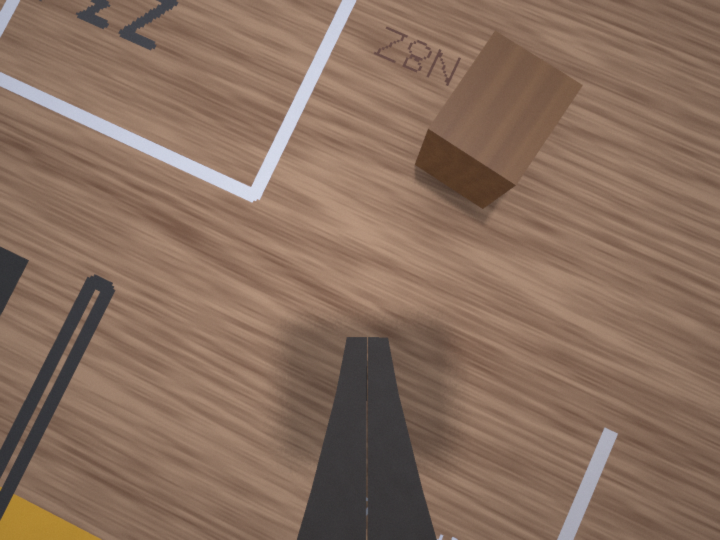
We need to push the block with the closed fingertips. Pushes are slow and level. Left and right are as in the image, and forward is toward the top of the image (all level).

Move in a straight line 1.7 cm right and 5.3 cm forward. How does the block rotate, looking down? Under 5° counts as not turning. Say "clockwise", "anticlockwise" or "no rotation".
clockwise

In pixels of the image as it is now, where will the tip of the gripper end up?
[442, 127]
